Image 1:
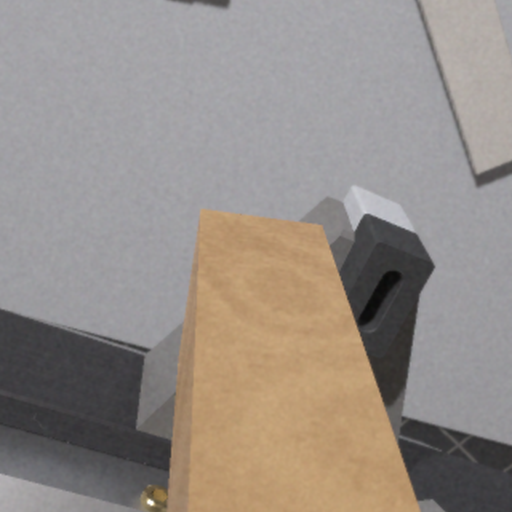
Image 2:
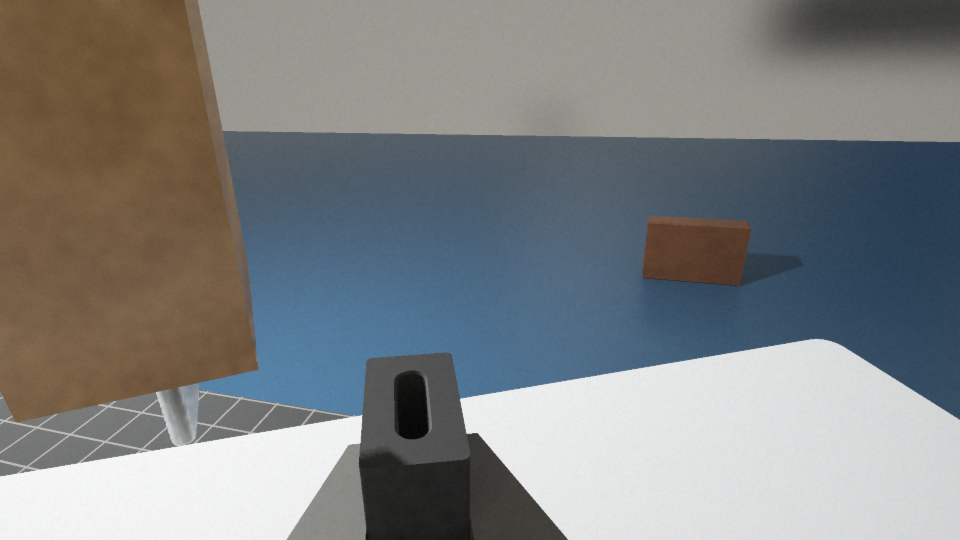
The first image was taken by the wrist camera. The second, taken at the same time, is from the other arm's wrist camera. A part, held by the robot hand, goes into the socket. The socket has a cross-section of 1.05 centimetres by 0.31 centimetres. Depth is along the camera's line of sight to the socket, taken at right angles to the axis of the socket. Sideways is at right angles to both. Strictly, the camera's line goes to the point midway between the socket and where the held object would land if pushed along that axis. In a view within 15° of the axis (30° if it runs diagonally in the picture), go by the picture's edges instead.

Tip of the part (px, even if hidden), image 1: [245, 260]
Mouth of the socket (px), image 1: [380, 301]
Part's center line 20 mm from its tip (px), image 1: [252, 333]
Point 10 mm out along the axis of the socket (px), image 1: [394, 336]
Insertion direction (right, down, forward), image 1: [-0.16, -0.42, 0.89]
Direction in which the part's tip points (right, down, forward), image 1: [-0.15, -0.42, 0.89]
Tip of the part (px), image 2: [187, 414]
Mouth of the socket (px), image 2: [412, 401]
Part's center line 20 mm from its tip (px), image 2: [127, 211]
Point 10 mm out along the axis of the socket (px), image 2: [407, 315]
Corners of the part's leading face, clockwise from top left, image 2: [179, 390], [199, 386], [195, 441], [172, 447]
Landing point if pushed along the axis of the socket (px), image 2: [190, 425]
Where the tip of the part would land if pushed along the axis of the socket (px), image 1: [245, 256]
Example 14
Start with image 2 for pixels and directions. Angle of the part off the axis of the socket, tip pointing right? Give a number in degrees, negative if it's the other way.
1
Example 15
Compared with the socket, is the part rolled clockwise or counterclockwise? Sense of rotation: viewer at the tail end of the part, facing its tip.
Counterclockwise
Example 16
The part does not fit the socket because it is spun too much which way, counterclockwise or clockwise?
counterclockwise
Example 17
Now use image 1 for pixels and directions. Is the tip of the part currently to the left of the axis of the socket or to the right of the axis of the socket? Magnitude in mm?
16.8 mm left
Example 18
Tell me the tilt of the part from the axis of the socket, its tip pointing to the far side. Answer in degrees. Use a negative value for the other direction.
0
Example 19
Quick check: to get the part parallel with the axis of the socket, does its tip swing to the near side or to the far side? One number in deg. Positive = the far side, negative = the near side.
0
